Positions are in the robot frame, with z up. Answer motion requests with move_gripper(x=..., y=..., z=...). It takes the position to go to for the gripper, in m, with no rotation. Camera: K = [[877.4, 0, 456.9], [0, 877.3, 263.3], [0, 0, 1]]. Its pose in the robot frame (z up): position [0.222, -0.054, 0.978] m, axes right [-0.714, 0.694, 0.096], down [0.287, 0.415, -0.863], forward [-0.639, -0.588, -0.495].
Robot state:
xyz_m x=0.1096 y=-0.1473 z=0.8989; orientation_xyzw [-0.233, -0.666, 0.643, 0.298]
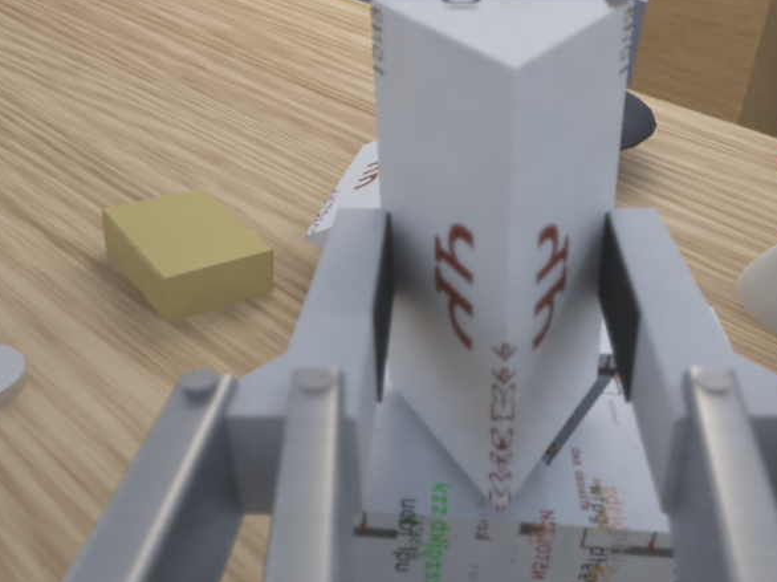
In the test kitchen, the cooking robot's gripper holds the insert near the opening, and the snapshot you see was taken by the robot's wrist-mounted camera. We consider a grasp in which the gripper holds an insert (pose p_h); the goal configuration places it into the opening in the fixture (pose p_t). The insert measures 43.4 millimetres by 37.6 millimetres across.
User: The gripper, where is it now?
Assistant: x=0.1096 y=-0.1473 z=0.8989
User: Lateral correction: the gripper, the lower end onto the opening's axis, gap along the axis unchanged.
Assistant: move_gripper(x=0.0906, y=-0.1523, z=0.8989)
